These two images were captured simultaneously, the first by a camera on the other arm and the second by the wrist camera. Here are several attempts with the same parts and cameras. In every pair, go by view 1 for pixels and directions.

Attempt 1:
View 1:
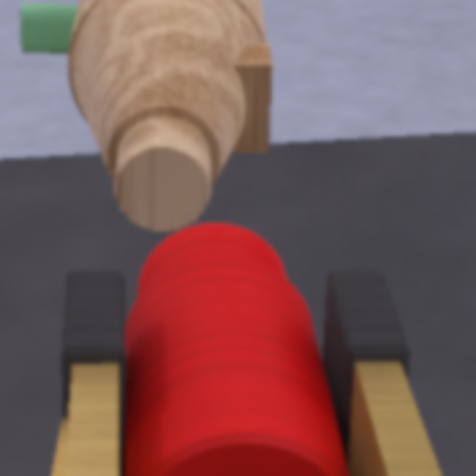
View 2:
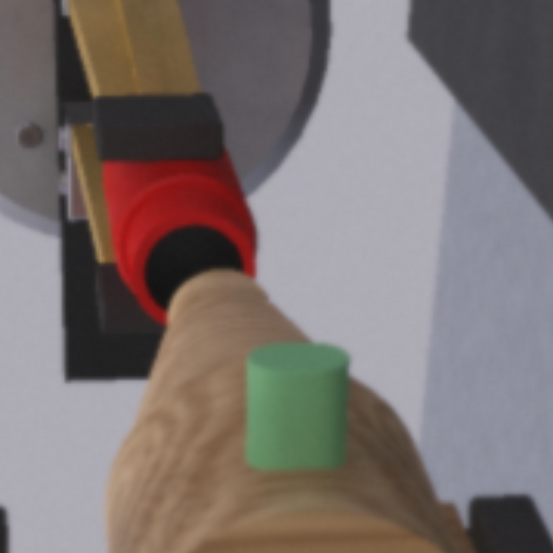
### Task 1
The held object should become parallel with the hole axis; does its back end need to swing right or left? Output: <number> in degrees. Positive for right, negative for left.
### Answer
-3

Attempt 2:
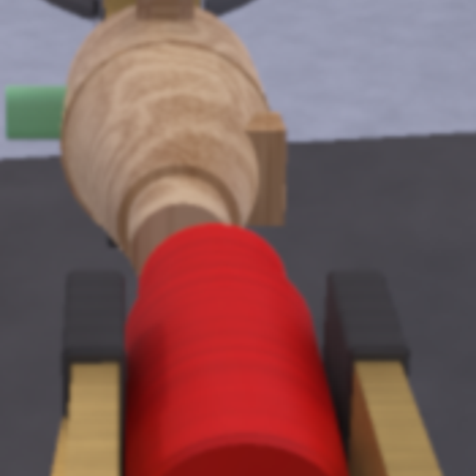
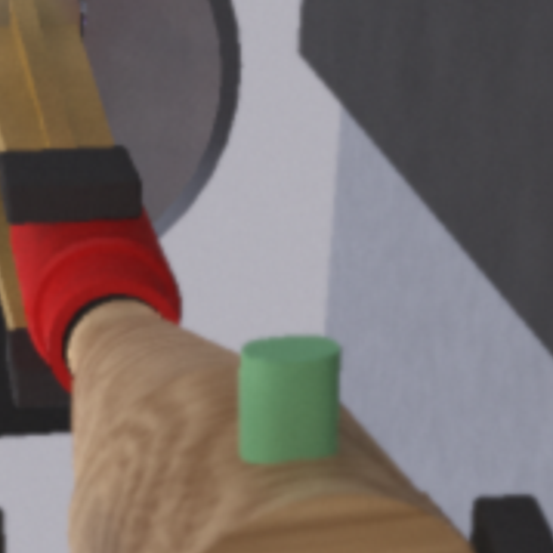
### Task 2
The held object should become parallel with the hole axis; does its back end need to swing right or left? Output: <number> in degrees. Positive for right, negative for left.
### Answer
1

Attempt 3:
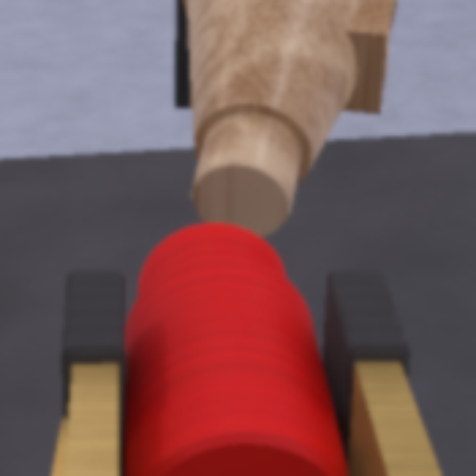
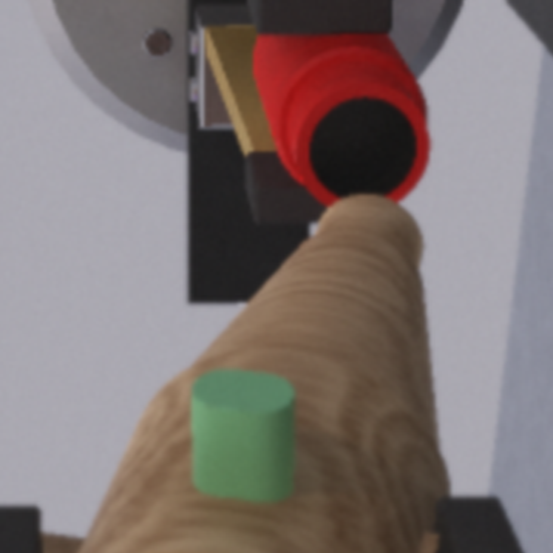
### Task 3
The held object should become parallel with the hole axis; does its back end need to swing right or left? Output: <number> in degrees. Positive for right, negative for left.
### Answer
-15
